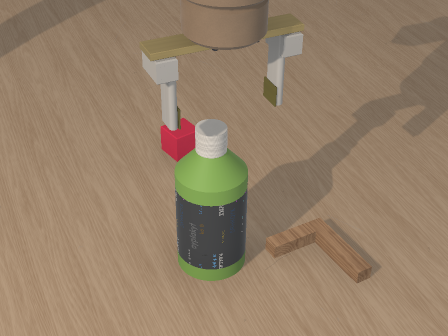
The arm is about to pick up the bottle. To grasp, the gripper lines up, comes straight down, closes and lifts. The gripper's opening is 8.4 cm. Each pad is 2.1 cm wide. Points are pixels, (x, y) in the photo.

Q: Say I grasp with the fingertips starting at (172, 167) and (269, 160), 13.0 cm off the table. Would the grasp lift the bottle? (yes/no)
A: no
